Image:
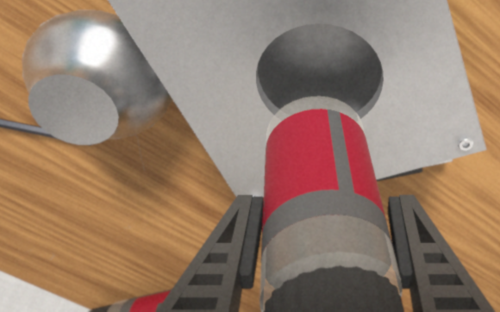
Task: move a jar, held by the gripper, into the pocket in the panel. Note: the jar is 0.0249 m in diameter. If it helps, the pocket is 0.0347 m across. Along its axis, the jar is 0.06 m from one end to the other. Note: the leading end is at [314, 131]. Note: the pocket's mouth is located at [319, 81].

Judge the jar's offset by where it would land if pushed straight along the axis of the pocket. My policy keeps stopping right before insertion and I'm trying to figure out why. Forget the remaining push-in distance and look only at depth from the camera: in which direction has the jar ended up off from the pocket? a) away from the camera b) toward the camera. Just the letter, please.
a
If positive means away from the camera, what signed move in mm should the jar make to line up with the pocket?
-8.1 mm
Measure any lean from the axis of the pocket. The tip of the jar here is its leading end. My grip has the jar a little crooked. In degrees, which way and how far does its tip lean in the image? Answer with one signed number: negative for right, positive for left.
5°
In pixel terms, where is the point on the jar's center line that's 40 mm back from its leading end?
[328, 269]
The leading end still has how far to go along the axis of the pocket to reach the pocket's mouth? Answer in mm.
11.4 mm
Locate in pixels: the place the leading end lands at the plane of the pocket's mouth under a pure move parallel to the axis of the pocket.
[315, 105]
